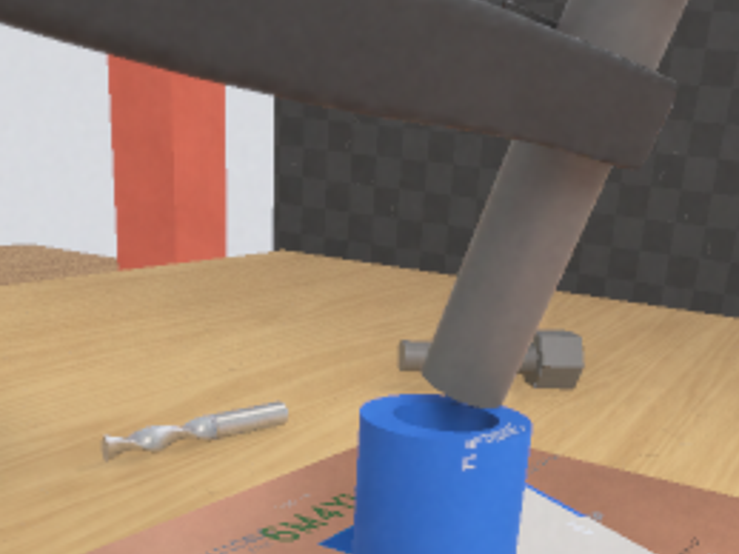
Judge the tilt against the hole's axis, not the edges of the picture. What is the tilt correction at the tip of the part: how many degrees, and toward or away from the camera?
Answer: 7.9° toward the camera

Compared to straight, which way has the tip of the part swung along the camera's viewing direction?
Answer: Away from the camera

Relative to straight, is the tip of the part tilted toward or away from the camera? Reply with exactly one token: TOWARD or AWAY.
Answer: AWAY

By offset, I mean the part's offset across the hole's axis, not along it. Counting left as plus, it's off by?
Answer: -2.2 mm

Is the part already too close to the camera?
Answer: No

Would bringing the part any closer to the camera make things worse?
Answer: No

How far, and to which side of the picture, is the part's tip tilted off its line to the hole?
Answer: 16.9° to the left

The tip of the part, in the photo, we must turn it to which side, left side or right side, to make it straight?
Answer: right
